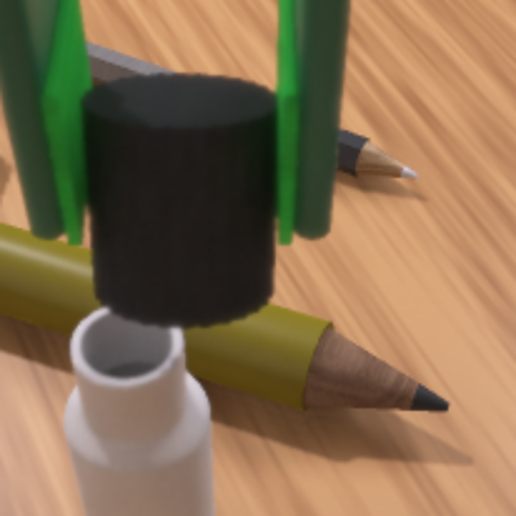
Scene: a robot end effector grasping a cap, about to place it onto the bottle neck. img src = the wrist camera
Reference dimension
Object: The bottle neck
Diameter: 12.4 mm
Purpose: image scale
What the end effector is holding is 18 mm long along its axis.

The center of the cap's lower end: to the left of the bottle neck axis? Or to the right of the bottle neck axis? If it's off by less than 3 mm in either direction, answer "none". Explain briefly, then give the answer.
Leading end at (184, 288), bottle neck at (126, 343)
Gap along the axis ≈ 10.1 mm
Pushed straight on, it lands at (188, 354)
Its miss has a component of 60.6 px right
Scale that way ≈ 9.25 px/mm
Offset = 60.6 / 9.25 = 6.6 mm
Answer: right
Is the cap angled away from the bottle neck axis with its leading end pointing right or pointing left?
left
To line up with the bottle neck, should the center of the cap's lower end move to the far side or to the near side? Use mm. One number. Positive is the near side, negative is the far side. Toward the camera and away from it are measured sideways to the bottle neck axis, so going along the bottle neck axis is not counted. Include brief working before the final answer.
Leading end at (184, 288), bottle neck at (126, 343)
Gap along the axis ≈ 10.1 mm
Pushed straight on, it lands at (188, 354)
Its miss has a component of 17.5 px to the near side
Scale that way ≈ 6.98 px/mm
Offset = 17.5 / 6.98 = 2.5 mm
Answer: -2.5
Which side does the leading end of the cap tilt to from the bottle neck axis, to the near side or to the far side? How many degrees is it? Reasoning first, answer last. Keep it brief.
Leading end at (184, 288)
10 mm back along its center line: (182, 190)
If it were straight, that would be at (179, 210)
The difference has a component of 25.6 px to the far side
At about 7.29 px/mm, that's 25.6 / 7.29 = 3.5 mm
Its upper end leans asin(3.5 / 10) = 20° that way, so its leading end points to the near side
Answer: near side, 20°
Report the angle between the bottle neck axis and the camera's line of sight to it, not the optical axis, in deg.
42°
